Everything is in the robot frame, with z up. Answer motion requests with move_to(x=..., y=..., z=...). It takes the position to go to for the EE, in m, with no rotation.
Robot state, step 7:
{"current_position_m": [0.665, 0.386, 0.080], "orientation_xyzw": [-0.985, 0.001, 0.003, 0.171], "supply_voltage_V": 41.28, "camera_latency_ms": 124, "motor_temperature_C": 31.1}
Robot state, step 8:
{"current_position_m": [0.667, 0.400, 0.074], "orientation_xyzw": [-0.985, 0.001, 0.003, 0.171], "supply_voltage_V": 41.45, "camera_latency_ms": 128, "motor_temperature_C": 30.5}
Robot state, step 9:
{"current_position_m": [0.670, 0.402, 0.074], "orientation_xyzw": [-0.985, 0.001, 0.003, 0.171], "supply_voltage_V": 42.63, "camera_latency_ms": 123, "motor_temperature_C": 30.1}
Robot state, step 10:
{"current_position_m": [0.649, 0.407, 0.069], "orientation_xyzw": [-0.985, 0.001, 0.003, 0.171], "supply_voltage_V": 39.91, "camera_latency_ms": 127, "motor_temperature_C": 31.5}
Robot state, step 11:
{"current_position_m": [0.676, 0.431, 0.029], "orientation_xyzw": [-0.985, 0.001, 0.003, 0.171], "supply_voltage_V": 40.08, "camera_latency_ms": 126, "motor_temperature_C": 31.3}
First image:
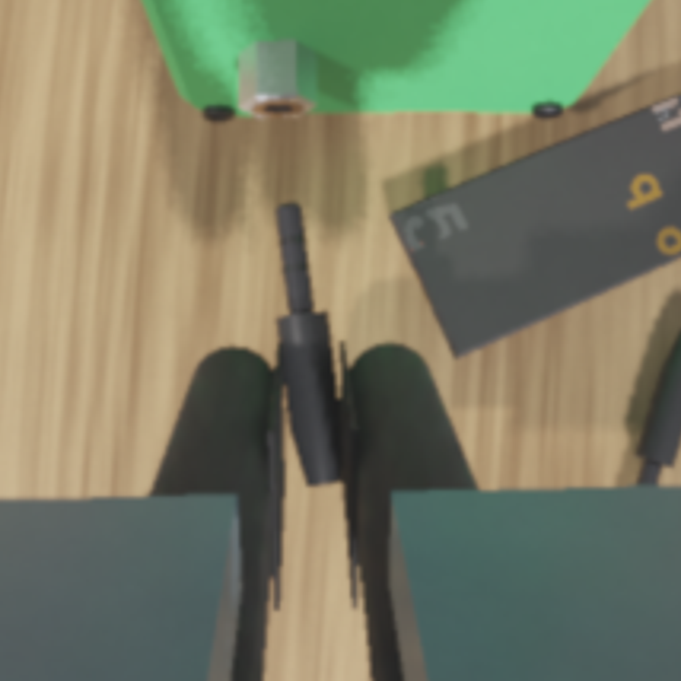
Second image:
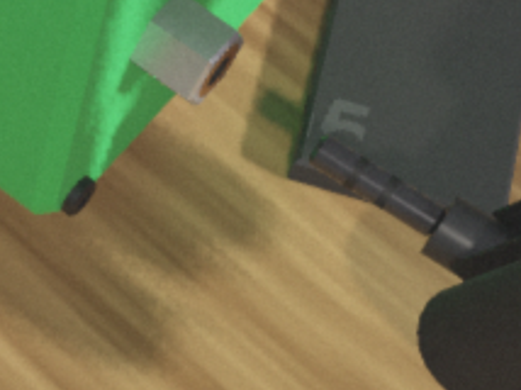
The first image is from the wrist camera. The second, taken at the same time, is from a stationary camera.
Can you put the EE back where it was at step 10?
move_to(x=0.649, y=0.407, z=0.069)
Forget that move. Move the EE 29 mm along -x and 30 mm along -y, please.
move_to(x=0.647, y=0.401, z=0.029)
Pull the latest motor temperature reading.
31.3 C
